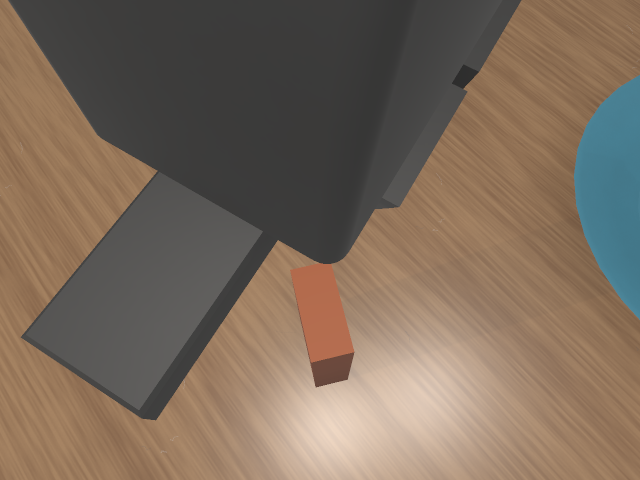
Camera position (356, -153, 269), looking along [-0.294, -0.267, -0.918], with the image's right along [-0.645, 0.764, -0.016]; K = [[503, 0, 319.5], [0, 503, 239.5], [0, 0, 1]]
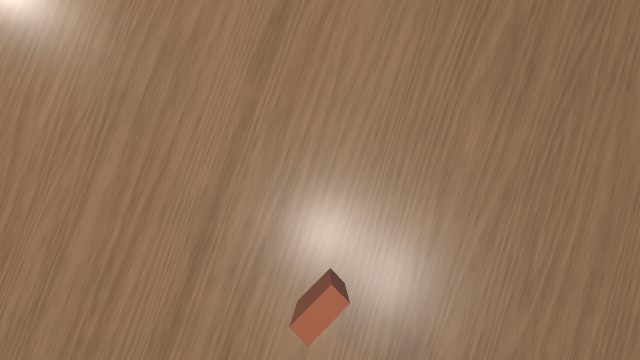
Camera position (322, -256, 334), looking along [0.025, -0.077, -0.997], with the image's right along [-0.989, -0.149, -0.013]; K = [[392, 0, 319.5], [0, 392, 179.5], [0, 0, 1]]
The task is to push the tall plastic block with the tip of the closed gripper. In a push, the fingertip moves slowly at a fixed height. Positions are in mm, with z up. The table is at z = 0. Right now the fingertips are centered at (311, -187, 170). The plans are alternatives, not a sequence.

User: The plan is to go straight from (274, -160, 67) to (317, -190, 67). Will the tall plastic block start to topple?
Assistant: Yes

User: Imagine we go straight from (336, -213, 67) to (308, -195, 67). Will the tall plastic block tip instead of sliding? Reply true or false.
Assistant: true
